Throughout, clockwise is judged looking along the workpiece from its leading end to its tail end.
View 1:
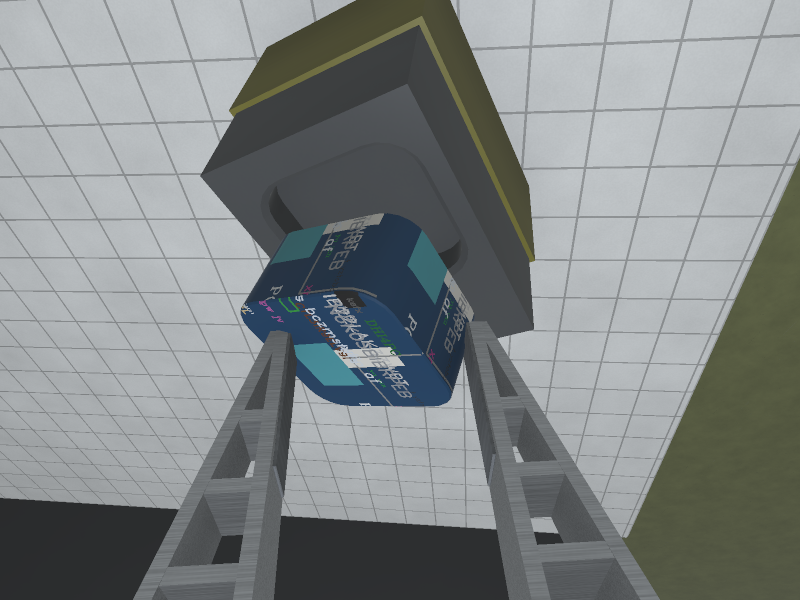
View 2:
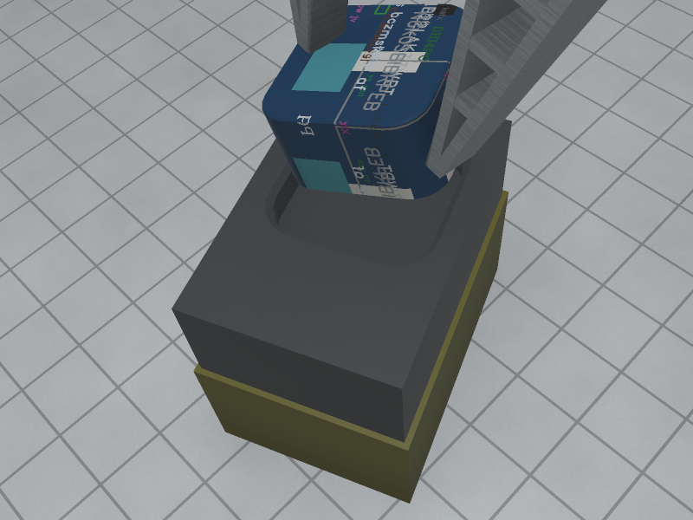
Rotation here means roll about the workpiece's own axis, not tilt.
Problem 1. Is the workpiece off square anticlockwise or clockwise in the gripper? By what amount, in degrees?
30° clockwise
